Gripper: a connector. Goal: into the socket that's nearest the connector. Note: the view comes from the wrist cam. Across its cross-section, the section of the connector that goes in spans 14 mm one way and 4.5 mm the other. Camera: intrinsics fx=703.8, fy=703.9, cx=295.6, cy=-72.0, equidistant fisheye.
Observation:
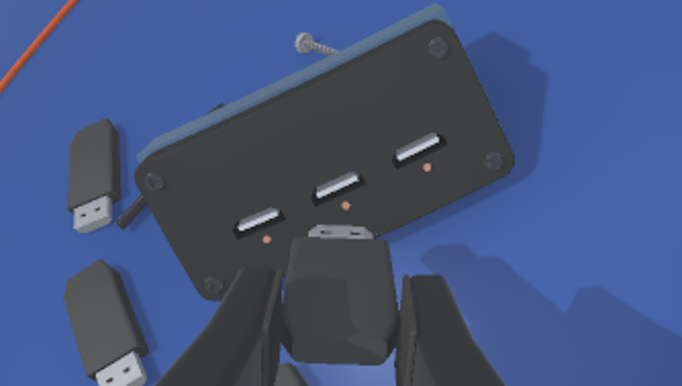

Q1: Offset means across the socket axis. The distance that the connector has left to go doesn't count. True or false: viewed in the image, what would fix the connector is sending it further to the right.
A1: False

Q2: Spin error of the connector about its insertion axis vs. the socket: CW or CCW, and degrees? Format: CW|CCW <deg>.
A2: CW 29

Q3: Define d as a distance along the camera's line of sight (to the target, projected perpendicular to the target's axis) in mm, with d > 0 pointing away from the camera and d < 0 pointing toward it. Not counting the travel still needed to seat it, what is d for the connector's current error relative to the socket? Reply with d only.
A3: 2.4

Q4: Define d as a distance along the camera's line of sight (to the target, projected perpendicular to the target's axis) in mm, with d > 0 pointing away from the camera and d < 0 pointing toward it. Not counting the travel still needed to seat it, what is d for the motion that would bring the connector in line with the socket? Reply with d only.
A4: -2.4

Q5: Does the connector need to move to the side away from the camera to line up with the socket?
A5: No
